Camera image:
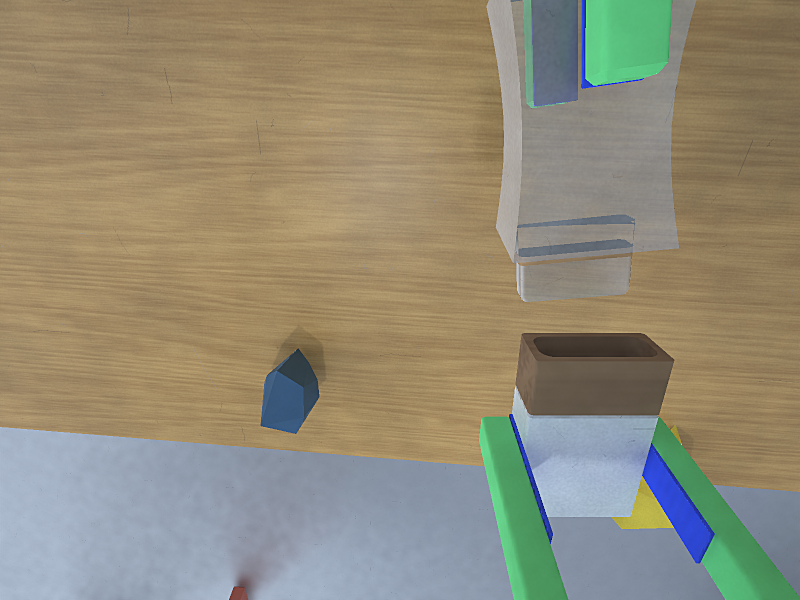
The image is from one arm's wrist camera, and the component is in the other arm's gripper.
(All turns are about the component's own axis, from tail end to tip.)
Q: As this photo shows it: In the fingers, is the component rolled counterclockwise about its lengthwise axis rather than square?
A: No
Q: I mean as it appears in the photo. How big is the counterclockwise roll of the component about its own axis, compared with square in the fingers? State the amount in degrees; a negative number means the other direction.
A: -4
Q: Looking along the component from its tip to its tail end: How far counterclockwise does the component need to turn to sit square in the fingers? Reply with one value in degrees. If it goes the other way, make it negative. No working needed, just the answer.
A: -4
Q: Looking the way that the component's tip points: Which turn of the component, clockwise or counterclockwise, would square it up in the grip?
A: Counterclockwise
